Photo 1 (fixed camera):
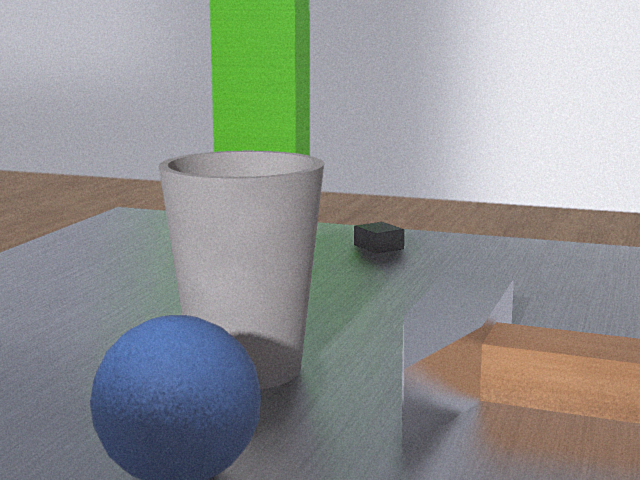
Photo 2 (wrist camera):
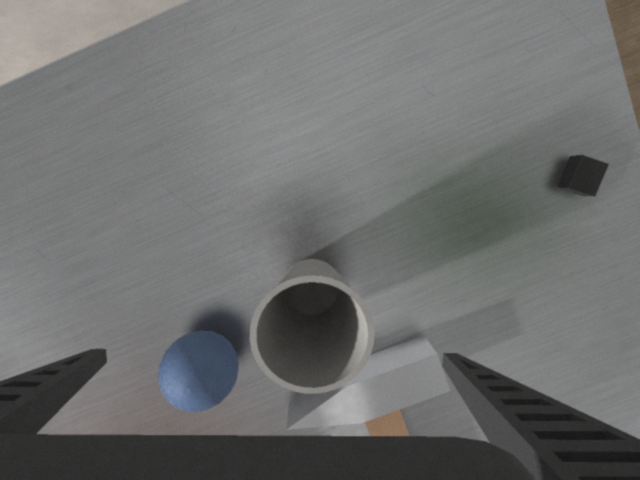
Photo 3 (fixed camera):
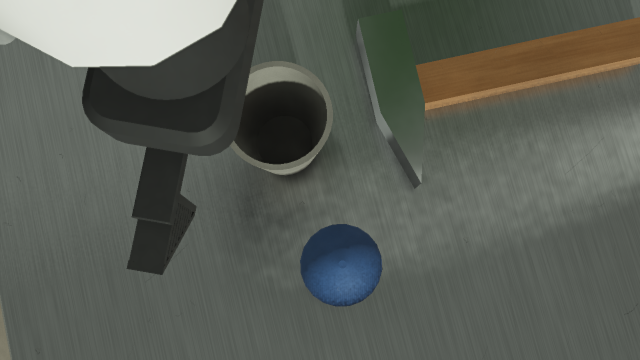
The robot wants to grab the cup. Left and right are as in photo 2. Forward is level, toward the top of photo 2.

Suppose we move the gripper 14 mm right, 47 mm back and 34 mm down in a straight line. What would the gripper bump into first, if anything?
Nothing
